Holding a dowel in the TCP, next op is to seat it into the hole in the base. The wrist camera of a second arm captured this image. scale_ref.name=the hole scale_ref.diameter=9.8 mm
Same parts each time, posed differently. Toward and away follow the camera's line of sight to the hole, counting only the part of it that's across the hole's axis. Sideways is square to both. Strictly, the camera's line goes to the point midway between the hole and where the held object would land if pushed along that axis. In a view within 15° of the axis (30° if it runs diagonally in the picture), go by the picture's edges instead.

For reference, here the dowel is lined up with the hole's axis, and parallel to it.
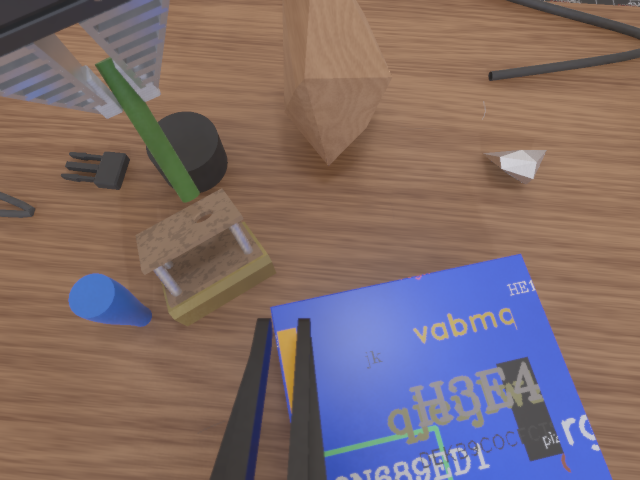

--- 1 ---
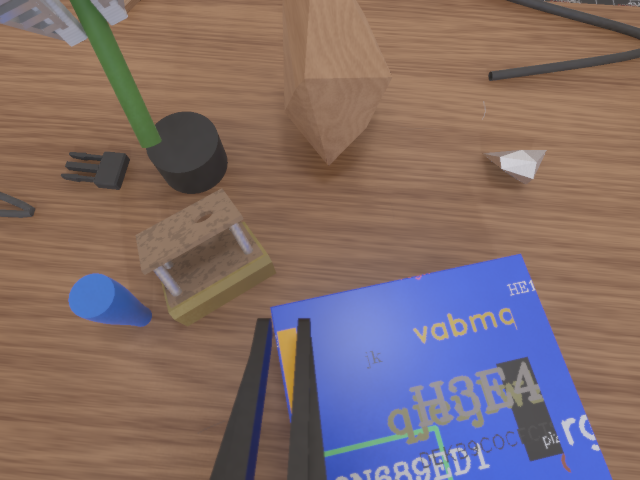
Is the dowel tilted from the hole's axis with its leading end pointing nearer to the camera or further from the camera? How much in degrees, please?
1 deg nearer
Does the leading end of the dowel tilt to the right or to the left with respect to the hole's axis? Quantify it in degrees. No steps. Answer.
7 deg left
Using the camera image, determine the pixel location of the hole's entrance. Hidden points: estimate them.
[202, 215]

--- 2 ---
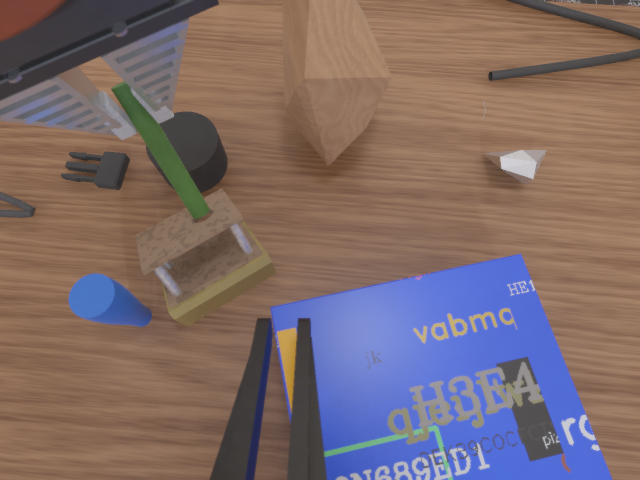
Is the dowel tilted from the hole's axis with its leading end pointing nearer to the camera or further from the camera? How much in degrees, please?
0 deg
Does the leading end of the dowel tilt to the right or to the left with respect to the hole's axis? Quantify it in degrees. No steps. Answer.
0 deg
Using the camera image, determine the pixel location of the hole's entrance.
[202, 215]
